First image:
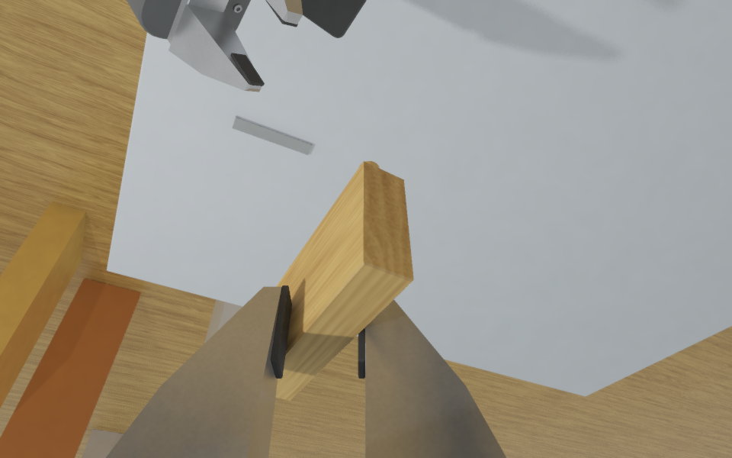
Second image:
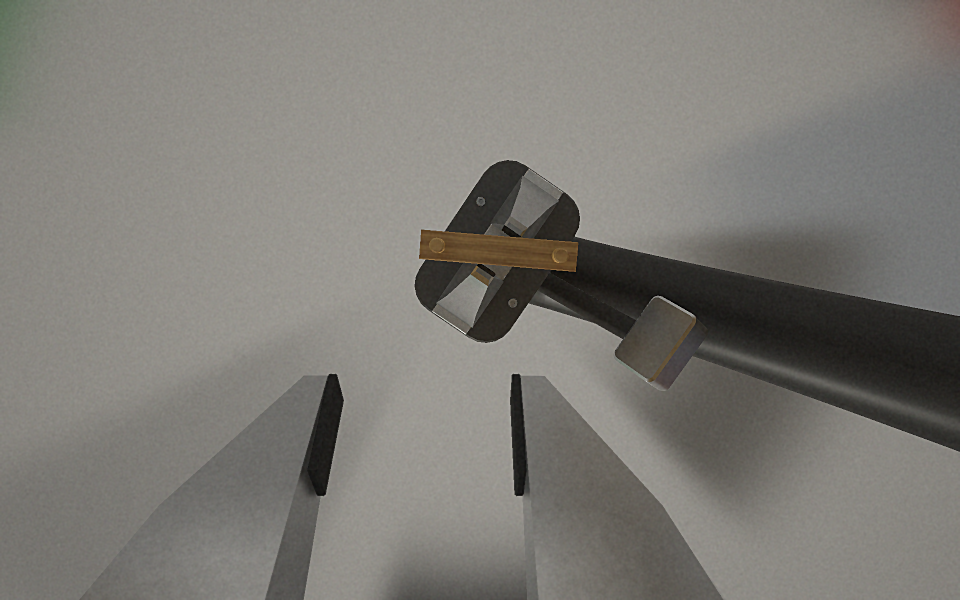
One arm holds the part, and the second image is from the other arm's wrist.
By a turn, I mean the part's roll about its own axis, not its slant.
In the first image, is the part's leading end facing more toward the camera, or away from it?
away
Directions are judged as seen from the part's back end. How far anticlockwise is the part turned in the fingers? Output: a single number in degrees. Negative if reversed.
-29.6
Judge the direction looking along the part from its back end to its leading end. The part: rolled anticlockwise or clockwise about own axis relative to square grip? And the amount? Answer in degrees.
clockwise, 29.6°
